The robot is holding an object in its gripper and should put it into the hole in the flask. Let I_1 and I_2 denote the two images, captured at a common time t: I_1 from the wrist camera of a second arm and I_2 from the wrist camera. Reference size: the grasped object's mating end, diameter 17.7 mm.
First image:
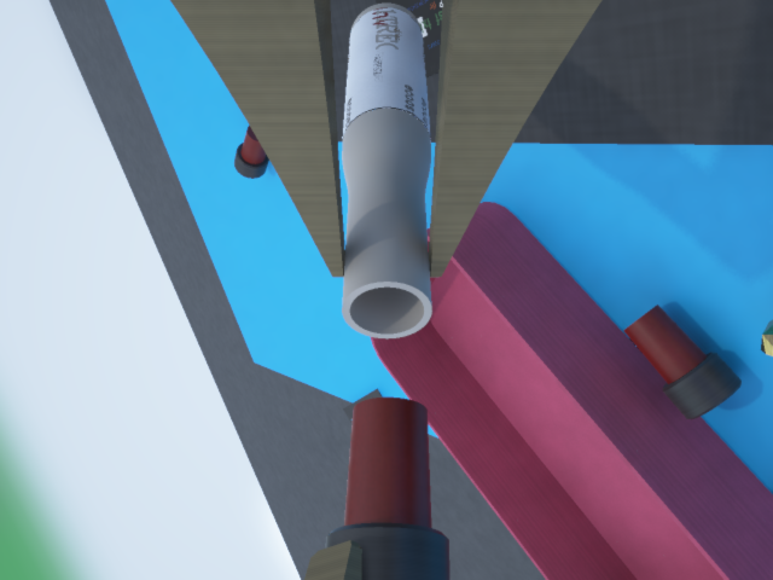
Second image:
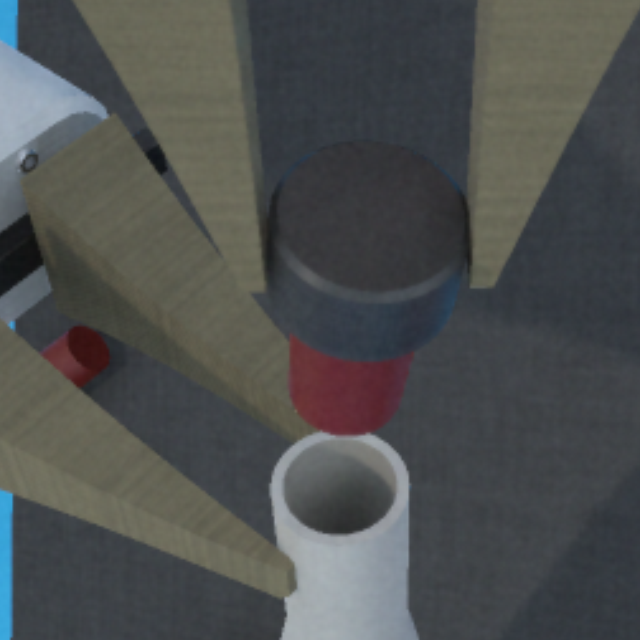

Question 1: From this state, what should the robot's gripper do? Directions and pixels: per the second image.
Swing the object's back end 6° to the left and 7° away from the viewer, pivoting on its tip. Shift the object 1.7 mm to the left and 0.6 mm away from the viewer. Then guide it straight in.
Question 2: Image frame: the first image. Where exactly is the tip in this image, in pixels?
(390, 411)
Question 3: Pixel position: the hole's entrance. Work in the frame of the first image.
(387, 311)
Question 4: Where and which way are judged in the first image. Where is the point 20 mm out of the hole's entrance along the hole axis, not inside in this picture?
(387, 379)
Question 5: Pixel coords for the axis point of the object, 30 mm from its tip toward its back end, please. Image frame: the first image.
(387, 554)
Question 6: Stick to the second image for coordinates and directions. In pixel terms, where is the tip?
(345, 386)
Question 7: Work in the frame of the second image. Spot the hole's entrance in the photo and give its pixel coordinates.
(340, 485)
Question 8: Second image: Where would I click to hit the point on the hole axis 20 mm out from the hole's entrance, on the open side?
(335, 413)
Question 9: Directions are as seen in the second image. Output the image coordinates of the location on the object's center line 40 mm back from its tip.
(370, 221)
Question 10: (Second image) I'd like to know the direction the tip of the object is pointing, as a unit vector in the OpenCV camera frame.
[-0.09, 0.53, 0.84]
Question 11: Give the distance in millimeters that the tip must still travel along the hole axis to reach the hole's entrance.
27.5 mm
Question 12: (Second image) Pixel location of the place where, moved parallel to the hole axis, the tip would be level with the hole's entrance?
(350, 488)
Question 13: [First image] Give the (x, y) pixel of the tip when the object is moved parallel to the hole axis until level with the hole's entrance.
(389, 315)
